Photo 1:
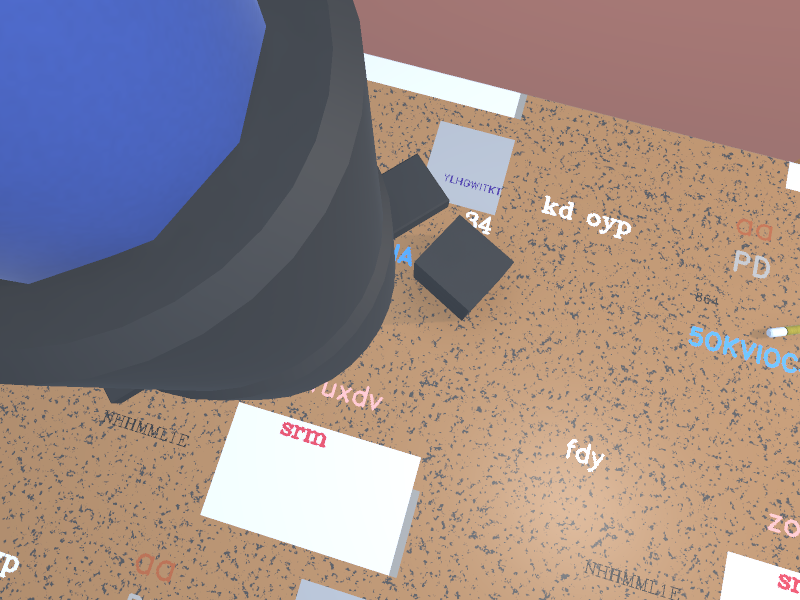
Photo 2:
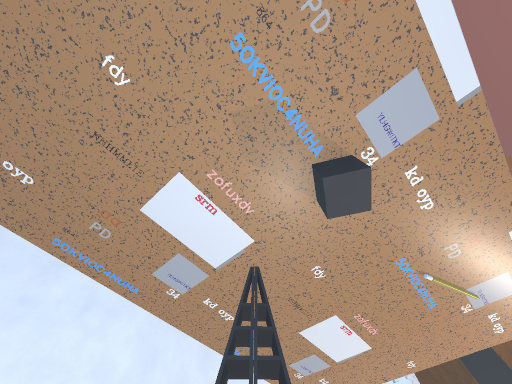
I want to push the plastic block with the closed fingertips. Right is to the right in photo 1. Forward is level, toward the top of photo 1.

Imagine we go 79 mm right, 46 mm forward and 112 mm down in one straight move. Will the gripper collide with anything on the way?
Yes.
